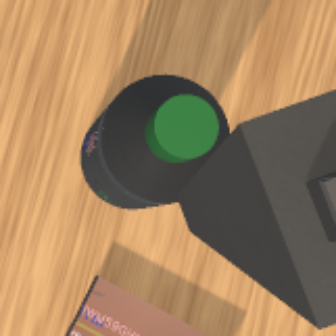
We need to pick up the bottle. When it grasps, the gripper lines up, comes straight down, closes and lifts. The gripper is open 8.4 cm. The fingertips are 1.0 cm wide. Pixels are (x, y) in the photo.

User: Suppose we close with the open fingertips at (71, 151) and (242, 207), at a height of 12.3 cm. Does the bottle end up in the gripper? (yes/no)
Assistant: no
